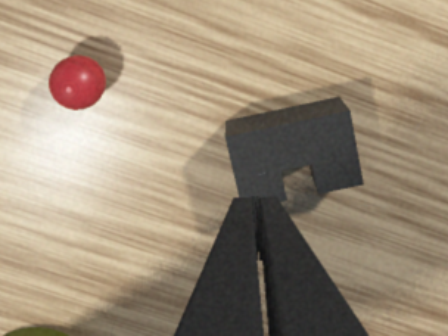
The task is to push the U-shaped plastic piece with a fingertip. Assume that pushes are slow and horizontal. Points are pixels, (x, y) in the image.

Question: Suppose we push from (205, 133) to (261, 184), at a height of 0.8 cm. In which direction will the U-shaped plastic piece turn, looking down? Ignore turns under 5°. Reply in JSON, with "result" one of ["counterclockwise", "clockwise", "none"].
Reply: {"result": "counterclockwise"}
